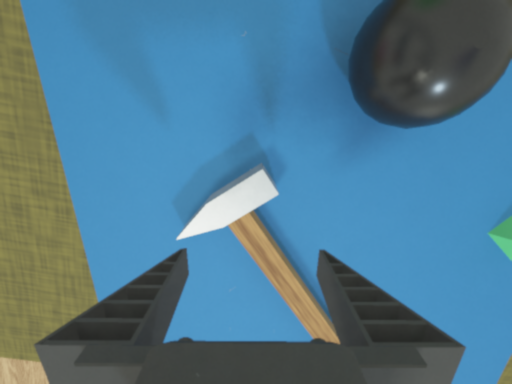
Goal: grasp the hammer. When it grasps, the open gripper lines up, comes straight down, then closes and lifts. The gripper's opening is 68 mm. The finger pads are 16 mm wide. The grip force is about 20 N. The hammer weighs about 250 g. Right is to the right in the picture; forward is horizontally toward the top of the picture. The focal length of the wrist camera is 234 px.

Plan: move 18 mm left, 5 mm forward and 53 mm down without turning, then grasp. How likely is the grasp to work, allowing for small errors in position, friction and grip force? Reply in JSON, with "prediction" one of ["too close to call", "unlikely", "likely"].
{"prediction": "too close to call"}
